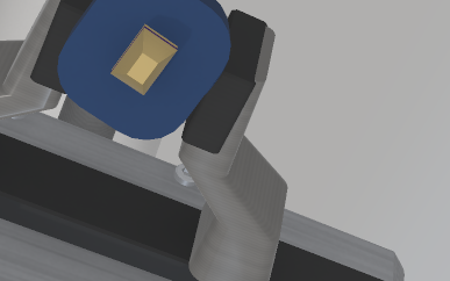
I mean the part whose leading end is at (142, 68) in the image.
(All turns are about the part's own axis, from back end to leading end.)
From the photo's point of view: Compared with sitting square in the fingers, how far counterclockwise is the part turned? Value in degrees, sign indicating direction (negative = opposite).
-12.1
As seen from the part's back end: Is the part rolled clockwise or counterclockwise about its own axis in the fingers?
counterclockwise
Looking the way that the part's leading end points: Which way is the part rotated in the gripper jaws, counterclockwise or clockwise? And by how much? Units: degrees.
counterclockwise, 12.1°
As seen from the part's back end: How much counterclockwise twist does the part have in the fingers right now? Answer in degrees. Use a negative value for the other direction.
12.1
